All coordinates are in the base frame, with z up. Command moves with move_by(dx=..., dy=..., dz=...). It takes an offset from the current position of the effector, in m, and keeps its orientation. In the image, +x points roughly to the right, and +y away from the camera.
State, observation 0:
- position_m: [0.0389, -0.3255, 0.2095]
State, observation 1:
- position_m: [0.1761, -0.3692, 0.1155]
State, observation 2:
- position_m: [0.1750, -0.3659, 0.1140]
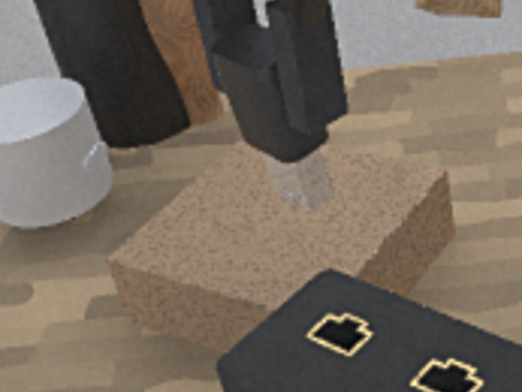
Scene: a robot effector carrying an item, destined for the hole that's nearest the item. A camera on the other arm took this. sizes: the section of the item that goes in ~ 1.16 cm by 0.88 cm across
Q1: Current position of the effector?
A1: [0.1750, -0.3659, 0.1140]
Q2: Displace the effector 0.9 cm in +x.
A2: move_by(dx=0.0090, dy=0.0000, dz=0.0000)
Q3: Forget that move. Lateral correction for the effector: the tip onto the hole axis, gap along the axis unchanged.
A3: move_by(dx=0.0001, dy=0.0001, dz=0.0000)
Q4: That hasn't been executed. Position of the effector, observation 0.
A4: [0.0389, -0.3255, 0.2095]
